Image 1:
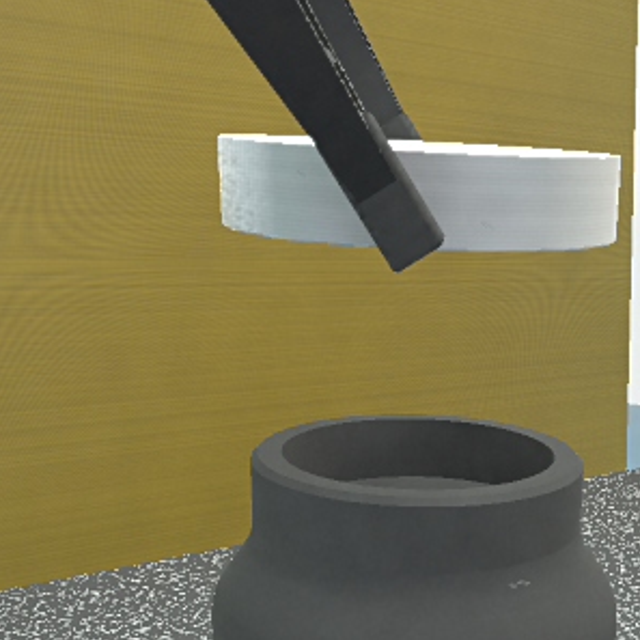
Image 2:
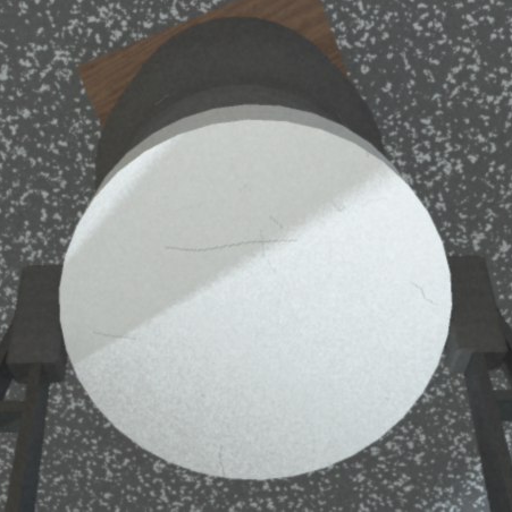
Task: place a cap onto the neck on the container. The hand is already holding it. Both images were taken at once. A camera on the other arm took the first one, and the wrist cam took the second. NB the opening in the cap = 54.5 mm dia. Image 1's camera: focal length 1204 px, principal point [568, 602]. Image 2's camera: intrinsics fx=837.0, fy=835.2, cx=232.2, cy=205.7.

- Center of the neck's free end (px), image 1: [420, 450]
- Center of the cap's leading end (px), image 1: [422, 230]
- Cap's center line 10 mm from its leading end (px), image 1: [423, 160]
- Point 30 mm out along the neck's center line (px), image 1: [421, 261]
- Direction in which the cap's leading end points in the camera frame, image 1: [-0.05, 0.93, 0.37]
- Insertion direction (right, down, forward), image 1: [-0.06, 0.93, 0.37]
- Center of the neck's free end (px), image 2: [242, 217]
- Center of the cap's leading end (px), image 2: [253, 281]
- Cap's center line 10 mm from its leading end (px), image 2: [255, 306]
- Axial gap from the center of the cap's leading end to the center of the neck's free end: 34.7 mm
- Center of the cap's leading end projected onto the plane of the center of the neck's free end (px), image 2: [248, 216]
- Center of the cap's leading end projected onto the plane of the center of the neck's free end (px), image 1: [420, 452]

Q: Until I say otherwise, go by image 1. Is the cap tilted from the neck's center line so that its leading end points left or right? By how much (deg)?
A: 0 degrees

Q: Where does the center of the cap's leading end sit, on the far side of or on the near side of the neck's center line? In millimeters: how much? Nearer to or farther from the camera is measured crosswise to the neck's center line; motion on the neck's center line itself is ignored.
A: Near side, 1.3 mm

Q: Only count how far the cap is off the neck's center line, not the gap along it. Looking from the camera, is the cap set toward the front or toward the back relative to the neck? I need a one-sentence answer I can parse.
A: It is set toward the front.

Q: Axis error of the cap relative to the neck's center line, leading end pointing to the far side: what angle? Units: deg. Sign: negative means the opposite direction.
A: 0
